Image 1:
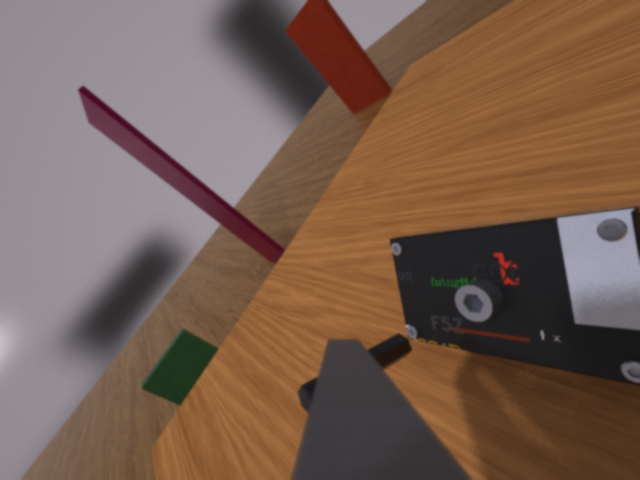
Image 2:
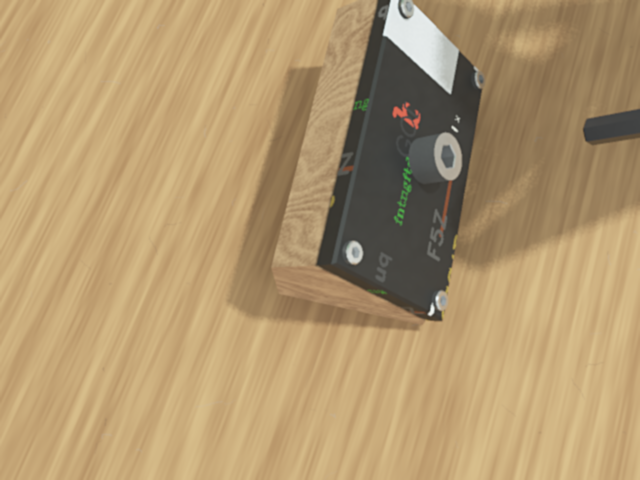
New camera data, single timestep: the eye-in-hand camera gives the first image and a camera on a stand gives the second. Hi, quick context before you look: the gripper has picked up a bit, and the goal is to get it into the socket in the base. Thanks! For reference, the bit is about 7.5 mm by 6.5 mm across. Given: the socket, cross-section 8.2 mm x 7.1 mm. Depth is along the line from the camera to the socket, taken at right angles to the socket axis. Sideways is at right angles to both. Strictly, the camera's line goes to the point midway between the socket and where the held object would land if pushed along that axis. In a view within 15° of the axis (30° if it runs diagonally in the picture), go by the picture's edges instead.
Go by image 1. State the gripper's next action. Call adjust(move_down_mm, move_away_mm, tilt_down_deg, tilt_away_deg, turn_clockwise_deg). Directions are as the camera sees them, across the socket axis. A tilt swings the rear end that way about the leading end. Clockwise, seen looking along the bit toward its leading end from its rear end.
adjust(-0.2, 0.0, 0, 0, -18)
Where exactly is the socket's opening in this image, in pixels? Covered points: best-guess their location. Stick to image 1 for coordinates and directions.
(472, 303)
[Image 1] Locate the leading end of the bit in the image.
(403, 343)
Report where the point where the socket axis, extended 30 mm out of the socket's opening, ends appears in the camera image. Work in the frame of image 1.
(429, 328)
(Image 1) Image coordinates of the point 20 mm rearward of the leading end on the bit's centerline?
(358, 369)
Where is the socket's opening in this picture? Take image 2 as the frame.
(448, 156)
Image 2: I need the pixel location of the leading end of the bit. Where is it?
(587, 132)
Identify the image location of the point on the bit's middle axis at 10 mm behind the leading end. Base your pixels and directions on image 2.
(626, 125)
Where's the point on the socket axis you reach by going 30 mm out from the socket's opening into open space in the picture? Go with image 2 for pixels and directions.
(537, 141)
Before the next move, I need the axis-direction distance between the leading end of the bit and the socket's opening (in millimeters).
44.4
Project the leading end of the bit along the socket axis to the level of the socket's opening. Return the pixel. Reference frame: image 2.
(448, 156)
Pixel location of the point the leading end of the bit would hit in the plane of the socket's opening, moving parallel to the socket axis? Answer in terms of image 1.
(473, 303)
